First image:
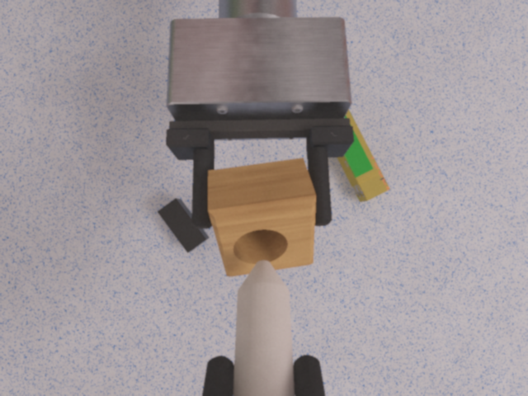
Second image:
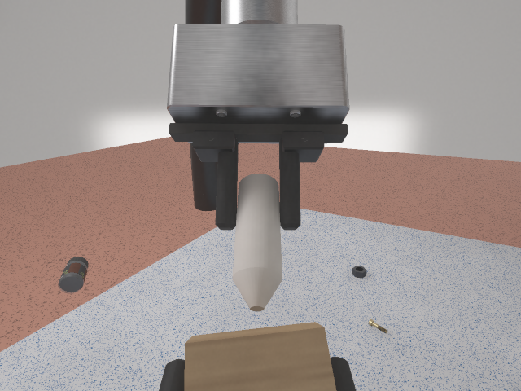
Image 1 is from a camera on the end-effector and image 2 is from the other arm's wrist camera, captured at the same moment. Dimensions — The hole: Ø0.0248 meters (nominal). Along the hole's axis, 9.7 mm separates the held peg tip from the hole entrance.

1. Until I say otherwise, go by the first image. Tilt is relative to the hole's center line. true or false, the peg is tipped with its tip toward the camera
true

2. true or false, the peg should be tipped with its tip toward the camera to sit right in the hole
false

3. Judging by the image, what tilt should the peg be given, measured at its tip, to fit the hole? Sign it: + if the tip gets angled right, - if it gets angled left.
-7.3°

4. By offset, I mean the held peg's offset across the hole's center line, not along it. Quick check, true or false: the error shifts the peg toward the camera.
True
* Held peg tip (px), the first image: (263, 263)
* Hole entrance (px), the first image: (260, 247)
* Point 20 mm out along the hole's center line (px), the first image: (266, 286)
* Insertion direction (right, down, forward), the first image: [-0.13, -0.68, 0.72]
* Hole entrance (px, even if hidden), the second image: (259, 336)
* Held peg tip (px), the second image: (257, 308)
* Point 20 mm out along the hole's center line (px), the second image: (254, 283)
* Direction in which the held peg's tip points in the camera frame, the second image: [0.00, 0.76, -0.65]
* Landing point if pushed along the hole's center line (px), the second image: (259, 335)
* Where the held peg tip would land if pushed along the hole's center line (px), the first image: (260, 245)

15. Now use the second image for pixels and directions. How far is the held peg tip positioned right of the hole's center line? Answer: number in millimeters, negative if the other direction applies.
0
